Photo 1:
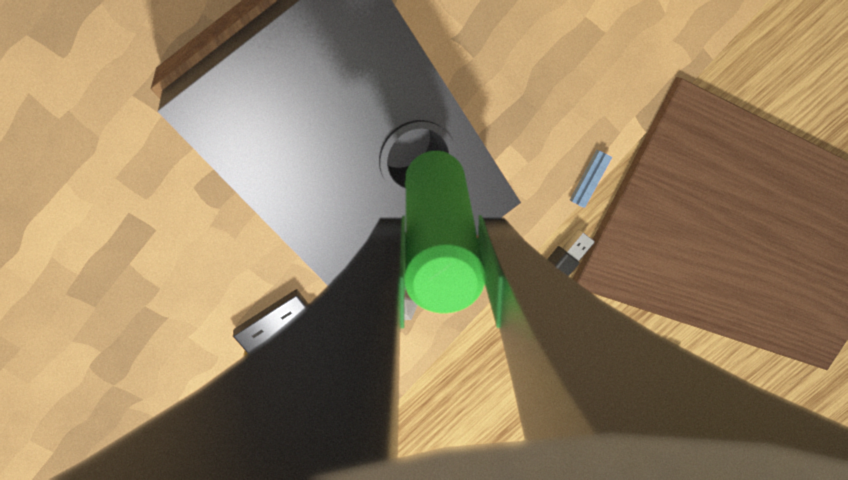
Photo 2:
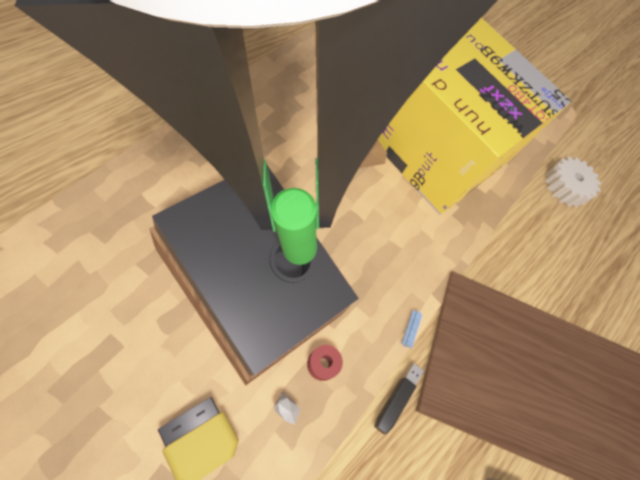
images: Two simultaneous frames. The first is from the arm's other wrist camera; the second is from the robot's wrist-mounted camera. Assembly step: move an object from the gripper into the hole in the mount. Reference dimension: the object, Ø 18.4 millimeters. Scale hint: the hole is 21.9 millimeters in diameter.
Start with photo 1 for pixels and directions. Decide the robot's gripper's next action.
Swing the object's back end 16 degrees right, pivoting on its tip. Move the object 1.3 mm toward the bottom of the picture. Then push it straight in.

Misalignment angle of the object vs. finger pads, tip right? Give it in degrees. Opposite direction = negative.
0
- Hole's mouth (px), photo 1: [418, 160]
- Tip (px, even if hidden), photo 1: [435, 176]
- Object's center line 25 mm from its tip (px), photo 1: [438, 211]
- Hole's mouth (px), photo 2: [292, 259]
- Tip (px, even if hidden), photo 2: [299, 248]
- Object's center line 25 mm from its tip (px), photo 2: [297, 234]
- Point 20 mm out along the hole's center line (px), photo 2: [300, 250]
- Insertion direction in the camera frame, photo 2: [-0.28, 0.29, 0.91]
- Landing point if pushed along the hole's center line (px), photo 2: [292, 257]
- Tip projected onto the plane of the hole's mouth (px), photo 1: [418, 156]
